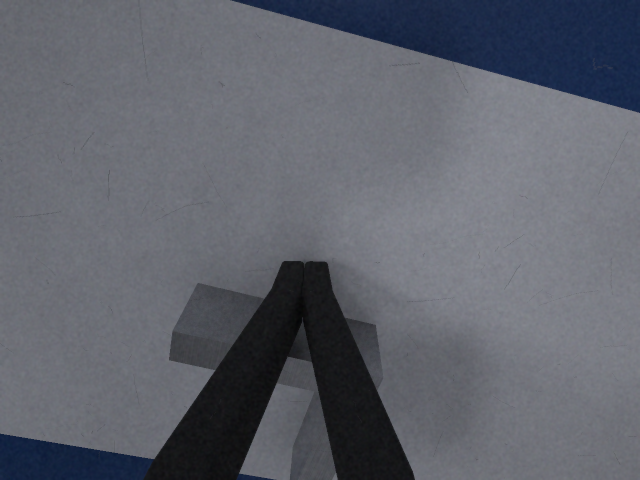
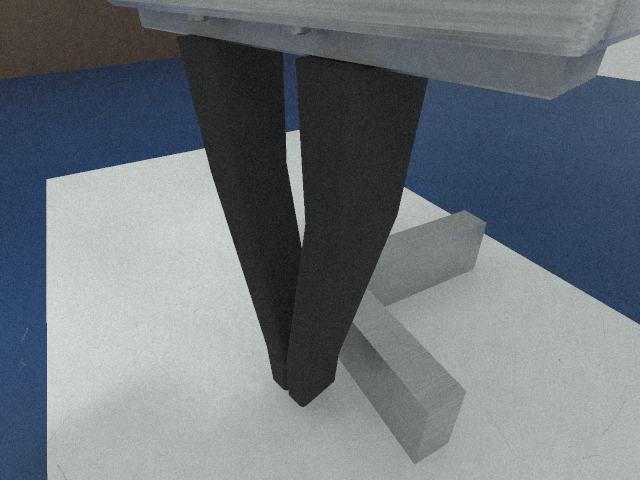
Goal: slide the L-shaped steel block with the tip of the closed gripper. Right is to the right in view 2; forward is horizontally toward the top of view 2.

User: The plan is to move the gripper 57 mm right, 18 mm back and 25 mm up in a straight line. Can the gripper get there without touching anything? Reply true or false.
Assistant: false
